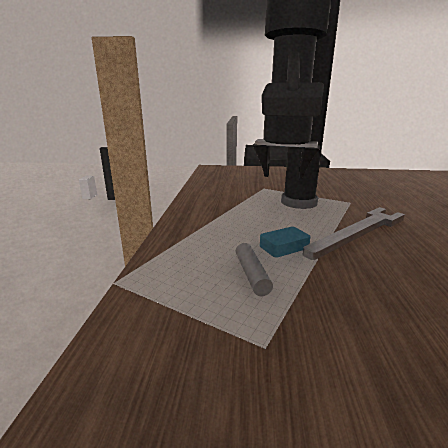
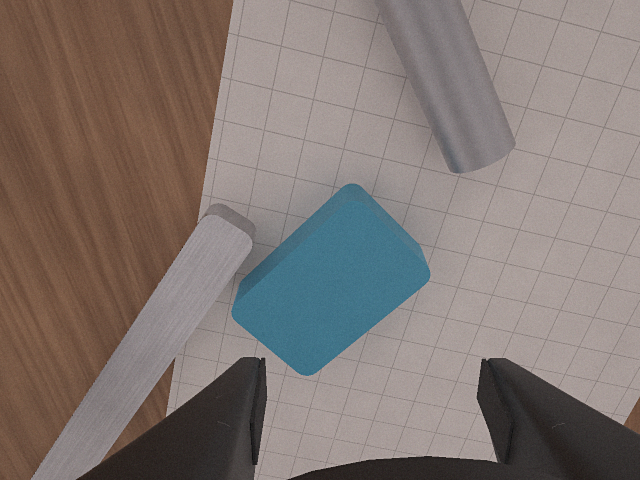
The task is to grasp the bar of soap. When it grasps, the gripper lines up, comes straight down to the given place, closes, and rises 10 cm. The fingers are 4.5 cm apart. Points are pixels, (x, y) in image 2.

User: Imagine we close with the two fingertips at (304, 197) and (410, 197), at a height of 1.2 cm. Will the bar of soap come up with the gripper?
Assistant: No

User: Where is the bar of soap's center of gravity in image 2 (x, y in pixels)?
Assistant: (328, 282)
